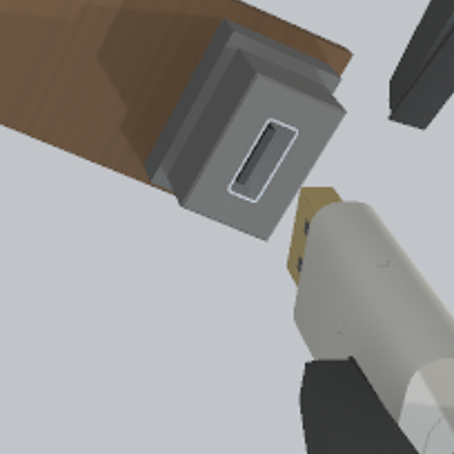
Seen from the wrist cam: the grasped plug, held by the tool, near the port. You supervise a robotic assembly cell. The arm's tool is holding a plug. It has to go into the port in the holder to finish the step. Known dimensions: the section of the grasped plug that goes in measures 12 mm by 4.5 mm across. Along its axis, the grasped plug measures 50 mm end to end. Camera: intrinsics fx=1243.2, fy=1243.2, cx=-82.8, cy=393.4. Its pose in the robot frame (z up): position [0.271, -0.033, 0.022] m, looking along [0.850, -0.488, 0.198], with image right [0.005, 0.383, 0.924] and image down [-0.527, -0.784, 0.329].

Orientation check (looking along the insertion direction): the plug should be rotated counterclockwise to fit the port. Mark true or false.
False
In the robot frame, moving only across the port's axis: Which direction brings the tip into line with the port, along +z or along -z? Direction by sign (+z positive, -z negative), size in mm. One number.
1
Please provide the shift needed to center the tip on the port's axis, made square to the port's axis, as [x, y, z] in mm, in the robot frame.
[0.0, -1.0, 0.6]
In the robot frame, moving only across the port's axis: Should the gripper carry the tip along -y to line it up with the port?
yes
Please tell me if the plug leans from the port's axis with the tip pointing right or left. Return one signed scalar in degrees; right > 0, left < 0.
0
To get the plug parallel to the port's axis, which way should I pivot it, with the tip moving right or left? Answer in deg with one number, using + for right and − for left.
0
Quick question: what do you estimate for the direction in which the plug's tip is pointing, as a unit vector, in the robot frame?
[1.00, 0.01, 0.00]
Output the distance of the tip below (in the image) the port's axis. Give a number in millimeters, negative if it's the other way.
-1
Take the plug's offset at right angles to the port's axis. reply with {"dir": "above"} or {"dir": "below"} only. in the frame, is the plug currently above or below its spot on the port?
{"dir": "above"}
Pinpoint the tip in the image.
(309, 228)
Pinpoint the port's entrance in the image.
(262, 161)
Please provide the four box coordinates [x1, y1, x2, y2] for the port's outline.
[228, 120, 296, 200]
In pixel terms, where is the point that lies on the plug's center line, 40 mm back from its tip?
(405, 384)
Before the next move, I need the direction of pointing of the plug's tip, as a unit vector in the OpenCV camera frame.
[0.01, -0.53, 0.85]
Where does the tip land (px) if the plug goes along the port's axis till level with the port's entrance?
(262, 153)
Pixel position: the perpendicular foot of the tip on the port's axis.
(309, 236)
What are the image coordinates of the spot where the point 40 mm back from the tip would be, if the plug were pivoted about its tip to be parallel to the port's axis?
(406, 381)
